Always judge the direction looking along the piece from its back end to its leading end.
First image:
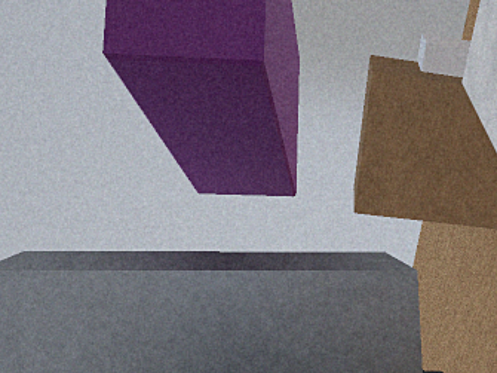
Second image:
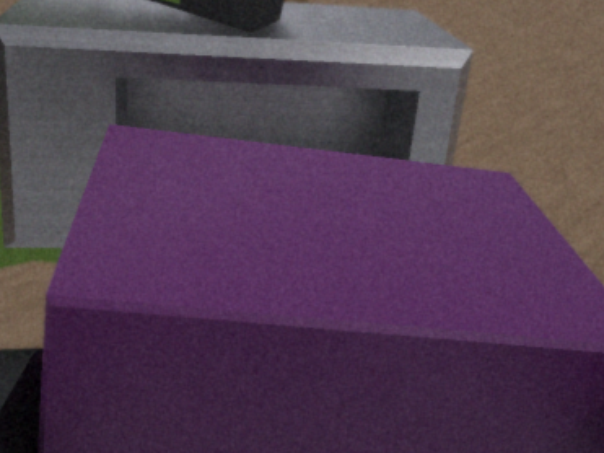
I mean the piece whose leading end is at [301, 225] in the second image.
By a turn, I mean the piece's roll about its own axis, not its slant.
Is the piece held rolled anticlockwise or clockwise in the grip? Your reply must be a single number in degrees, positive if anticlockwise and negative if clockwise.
-11
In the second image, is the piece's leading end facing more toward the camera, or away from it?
Away
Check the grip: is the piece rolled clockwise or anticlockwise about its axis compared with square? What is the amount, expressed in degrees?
11° clockwise
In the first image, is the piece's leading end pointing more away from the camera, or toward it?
Toward
